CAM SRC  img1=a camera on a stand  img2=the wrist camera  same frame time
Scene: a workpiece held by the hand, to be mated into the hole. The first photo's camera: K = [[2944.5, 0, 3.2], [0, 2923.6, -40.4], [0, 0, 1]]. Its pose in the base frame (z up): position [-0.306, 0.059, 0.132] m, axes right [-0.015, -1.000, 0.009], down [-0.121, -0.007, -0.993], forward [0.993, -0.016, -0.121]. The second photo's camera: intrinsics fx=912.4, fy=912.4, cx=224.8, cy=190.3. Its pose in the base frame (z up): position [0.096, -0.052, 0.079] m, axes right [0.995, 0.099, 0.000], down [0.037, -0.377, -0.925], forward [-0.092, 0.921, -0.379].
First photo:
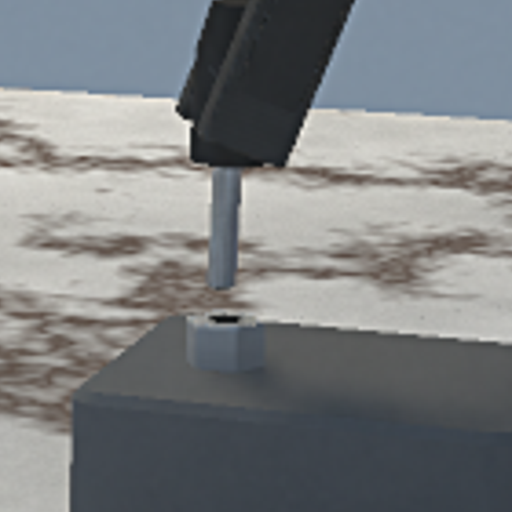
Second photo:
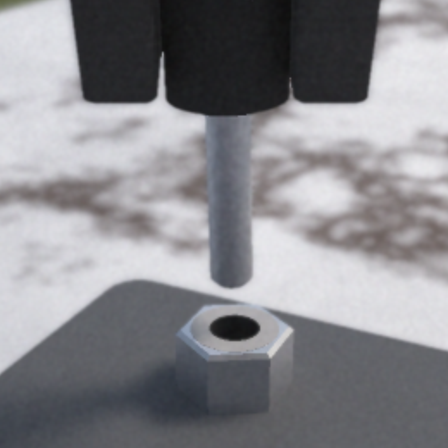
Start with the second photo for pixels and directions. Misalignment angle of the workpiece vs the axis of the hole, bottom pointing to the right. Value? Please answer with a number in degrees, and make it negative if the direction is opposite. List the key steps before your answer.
Bottom at [231, 281]
20 mm back along its center line: [227, 72]
If it were straight, that would be at [232, 70]
The difference has a component of 5.3 px to the left
At about 11.93 px/mm, that's 5.3 / 11.93 = 0.4 mm
Its top leans asin(0.4 / 20) = 1° that way, so its bottom points to the right
Answer: 1
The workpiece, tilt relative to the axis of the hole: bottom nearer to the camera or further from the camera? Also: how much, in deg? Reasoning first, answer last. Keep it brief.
If it were straight, the workpiece would be seen about 62° from end-on
It's seen about 60° from end-on
Its top leans 62 - 60 = 2° nearer to the camera, so its bottom points further from the camera
Answer: Further, 2°
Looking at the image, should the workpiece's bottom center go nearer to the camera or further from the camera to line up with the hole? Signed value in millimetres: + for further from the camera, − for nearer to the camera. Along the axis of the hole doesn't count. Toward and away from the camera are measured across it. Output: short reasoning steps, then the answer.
The second photo: bottom at [231, 281], hole at [234, 328]
The first photo: bottom at [221, 288], hole at [225, 319]
Let g be the gap along the axis, d the offset away from the second photo's camera, and s the offset to the right in the second photo
s ≈ -0.3 mm
In the second photo it looks 4.3 mm out along the axis: 0.86 g + 0.51 d = 4.3
In the first photo it looks -0.7 mm across the axis (right is positive): -0.98 d - 0.18 s = -0.7
Solving: g = 4.5 mm, d = 0.8 mm
Answer: -0.8
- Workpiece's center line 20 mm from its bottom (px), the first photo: [229, 146]
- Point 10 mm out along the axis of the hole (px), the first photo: [227, 248]
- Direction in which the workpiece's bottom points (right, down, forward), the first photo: [-0.04, 0.99, 0.14]
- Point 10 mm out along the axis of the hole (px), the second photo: [235, 230]
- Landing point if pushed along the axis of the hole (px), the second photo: [231, 323]
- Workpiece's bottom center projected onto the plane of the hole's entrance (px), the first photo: [220, 320]
